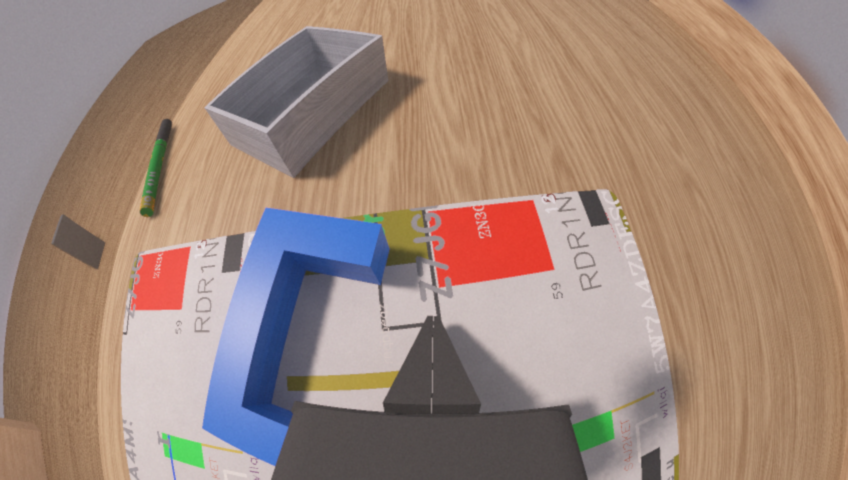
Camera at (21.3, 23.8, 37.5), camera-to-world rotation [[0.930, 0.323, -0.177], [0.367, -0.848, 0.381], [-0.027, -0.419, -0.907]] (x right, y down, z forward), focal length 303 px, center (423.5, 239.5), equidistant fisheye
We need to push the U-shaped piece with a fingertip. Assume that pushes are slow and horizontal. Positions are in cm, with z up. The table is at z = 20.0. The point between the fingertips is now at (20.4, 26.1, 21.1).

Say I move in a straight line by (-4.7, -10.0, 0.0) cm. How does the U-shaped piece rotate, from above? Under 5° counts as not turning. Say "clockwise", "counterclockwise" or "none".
clockwise
